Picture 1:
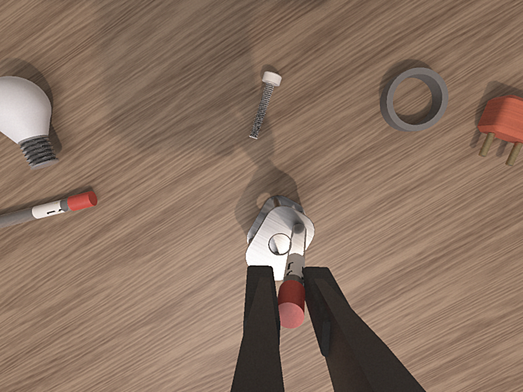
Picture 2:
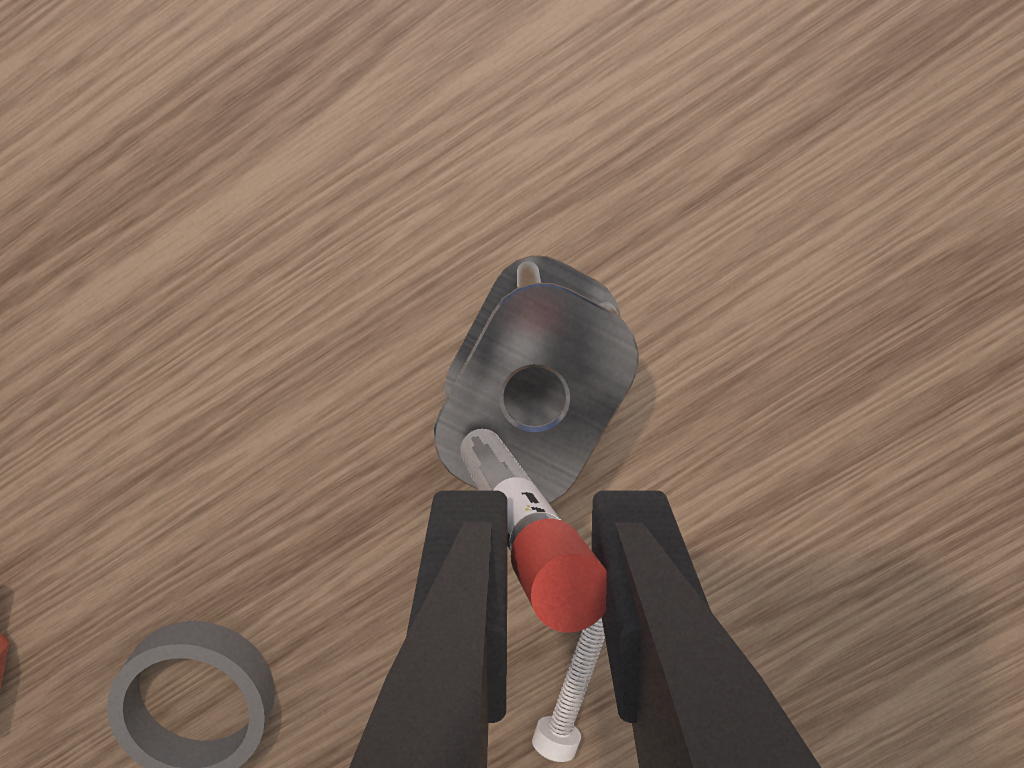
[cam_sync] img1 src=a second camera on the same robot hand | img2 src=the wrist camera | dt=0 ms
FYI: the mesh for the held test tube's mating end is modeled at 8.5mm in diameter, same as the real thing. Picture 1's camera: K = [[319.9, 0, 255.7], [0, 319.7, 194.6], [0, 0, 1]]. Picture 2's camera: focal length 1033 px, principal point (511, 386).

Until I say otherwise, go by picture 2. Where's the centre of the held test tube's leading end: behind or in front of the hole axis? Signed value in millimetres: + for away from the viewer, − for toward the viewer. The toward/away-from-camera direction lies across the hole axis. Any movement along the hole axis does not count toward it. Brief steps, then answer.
Picture 2: leading end at (481, 448), hole at (534, 398)
Picture 1: leading end at (299, 230), hole at (280, 244)
Let g be the gap along the axis, d the offset away from picture 2's camera, and s the offset to the right in picture 2
s ≈ -10.5 mm
In picture 2 it looks 9.0 mm out along the axis: 0.28 g + 0.96 d + 0.09 s = 9.0
In picture 1 it looks -5.6 mm out along the axis: 0.33 g - 0.91 d - 0.25 s = -5.6
Solving: g = 2.0 mm, d = 9.8 mm
So: 9.8
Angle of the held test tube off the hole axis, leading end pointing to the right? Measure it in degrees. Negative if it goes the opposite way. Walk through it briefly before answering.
Leading end at (481, 448)
50 mm back along its center line: (527, 523)
If it were straight, that would be at (471, 557)
The difference has a component of 55.9 px to the right
At about 6.66 px/mm, that's 55.9 / 6.66 = 8.4 mm
Its rear end leans asin(8.4 / 50) = 10° that way, so its leading end points to the left
So: -10
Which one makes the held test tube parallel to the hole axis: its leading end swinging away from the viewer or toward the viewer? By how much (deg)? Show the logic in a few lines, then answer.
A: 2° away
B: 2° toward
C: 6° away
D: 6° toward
Leading end at (481, 448)
50 mm back along its center line: (527, 523)
If it were straight, that would be at (471, 557)
The difference has a component of 32.2 px toward the viewer
At about 6.14 px/mm, that's 32.2 / 6.14 = 5.2 mm
Its rear end leans asin(5.2 / 50) = 6° that way, so its leading end points away from the viewer
So: D
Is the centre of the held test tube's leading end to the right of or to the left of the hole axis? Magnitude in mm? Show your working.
Leading end at (481, 448), hole at (534, 398)
Gap along the axis ≈ 2.2 mm
Pushed straight in, it lands at (481, 445)
Its miss has a component of 53.0 px to the left
Scale that way ≈ 5.06 px/mm
Offset = 53.0 / 5.06 = 10.5 mm
So: Left, 10.5 mm
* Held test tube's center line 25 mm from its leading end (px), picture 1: (297, 248)
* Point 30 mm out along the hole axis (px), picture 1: (284, 264)
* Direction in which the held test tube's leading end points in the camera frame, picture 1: [0.17, -0.26, 0.95]
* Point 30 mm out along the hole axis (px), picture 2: (538, 448)
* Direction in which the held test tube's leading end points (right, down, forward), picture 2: [-0.17, -0.17, 0.97]
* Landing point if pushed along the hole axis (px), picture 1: (298, 229)
